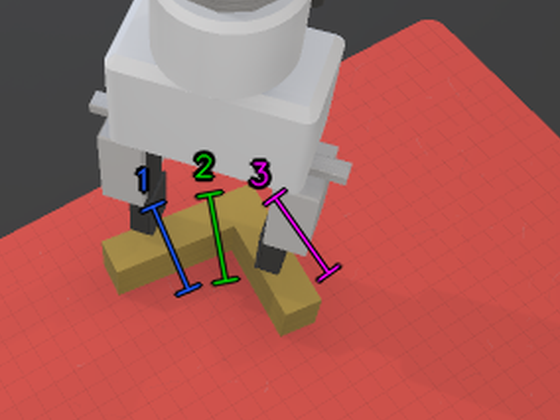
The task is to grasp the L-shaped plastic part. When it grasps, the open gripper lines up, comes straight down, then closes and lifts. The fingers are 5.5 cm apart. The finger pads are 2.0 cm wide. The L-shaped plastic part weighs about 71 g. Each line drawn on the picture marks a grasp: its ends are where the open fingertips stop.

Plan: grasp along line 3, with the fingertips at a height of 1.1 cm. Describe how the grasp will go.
The fingers miss it, and close on air.
